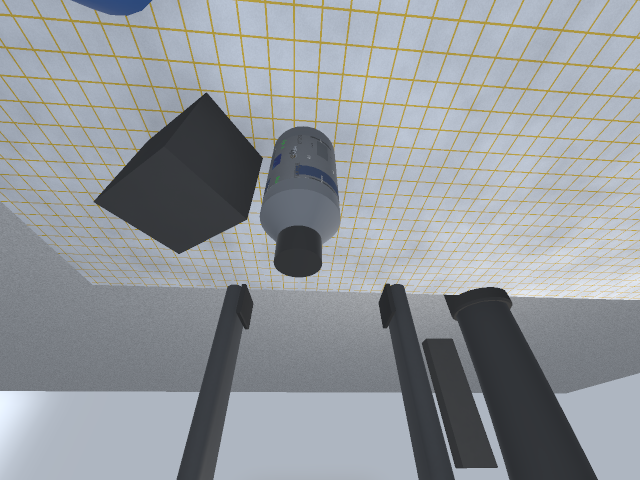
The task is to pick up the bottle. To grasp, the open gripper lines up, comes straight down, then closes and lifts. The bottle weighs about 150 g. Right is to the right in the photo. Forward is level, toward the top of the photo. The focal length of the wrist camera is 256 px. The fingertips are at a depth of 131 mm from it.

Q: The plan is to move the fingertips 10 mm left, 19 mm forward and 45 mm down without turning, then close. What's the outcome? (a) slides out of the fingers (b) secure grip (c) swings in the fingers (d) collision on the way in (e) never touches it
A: a

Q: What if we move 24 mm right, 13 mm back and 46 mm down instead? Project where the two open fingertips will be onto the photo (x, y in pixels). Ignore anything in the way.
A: (302, 241) and (402, 241)

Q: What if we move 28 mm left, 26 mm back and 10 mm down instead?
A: (216, 301) and (325, 300)

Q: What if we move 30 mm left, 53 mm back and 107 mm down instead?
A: (249, 221) and (320, 221)

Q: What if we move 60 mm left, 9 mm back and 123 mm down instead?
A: (206, 172) and (285, 172)
